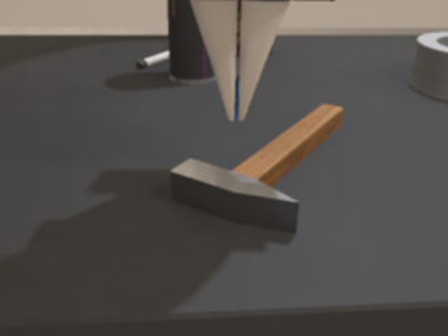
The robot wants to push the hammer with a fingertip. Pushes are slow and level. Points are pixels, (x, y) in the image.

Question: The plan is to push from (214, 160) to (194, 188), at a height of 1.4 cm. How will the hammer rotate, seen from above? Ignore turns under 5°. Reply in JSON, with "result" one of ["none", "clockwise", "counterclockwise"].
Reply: {"result": "counterclockwise"}
